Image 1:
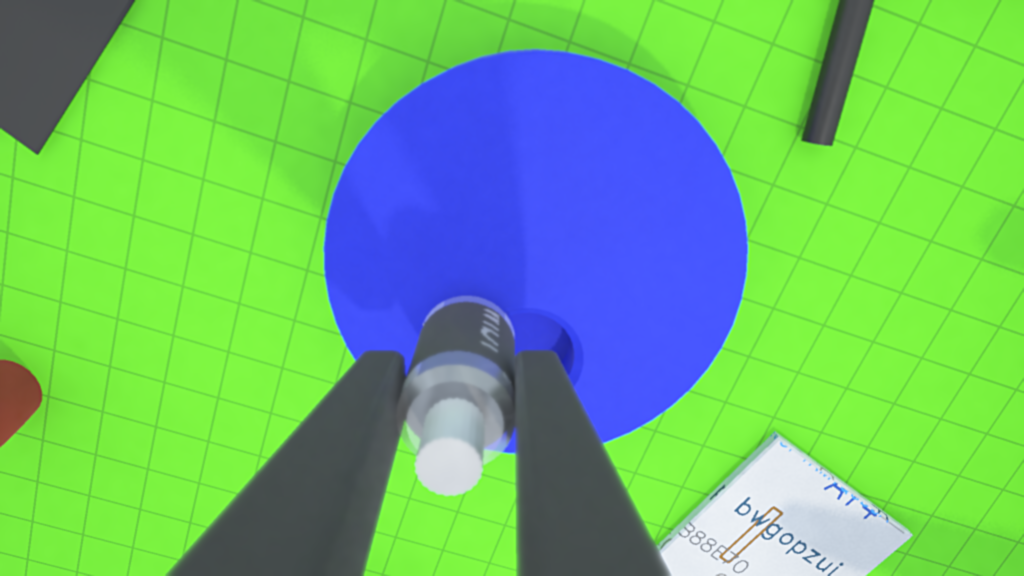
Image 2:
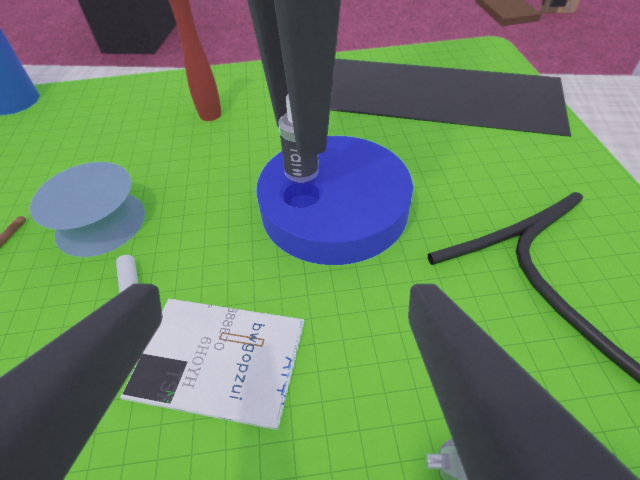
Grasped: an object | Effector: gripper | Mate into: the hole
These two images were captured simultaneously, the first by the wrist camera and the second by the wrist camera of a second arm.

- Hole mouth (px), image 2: x=301, y=192
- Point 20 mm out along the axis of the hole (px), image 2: x=298, y=164
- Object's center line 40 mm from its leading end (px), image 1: x=453, y=435
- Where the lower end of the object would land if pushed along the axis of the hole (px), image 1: x=468, y=333

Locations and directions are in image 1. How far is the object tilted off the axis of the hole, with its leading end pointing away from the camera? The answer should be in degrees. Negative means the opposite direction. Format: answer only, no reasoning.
1

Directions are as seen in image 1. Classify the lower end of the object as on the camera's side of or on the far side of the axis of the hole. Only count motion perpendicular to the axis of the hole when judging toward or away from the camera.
Camera's side

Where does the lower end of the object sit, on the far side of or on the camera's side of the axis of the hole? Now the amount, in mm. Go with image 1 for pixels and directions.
Camera's side, 5.8 mm
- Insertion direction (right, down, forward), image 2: [0.05, 0.64, 0.77]
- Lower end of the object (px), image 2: x=301, y=173
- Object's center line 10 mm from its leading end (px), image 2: x=300, y=159
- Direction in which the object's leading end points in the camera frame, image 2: [0.03, 0.64, 0.77]
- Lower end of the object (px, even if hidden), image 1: x=468, y=336
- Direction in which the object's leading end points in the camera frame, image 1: [0.00, -0.33, 0.94]
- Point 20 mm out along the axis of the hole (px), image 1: x=529, y=405
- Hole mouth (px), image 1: x=527, y=360
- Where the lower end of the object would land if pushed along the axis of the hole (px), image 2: x=302, y=175

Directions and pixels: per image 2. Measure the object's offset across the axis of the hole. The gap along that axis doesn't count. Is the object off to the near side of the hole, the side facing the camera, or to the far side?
far

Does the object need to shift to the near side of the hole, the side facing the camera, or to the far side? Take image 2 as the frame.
near

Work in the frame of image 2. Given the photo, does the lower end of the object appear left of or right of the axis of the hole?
Right
